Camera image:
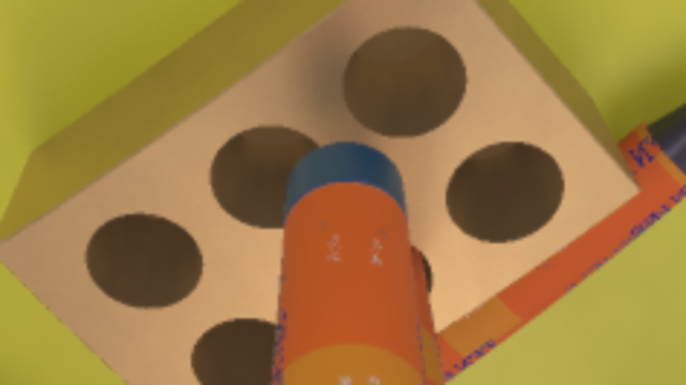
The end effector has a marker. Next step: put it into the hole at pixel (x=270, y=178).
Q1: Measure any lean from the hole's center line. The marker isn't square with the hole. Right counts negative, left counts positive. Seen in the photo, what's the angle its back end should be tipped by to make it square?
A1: -2°
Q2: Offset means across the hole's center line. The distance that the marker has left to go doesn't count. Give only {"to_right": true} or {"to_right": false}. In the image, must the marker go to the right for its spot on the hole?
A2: {"to_right": false}
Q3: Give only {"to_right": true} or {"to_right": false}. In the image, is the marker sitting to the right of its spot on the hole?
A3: {"to_right": true}
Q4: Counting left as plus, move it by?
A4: 11 mm
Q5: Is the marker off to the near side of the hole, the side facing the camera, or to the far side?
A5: near
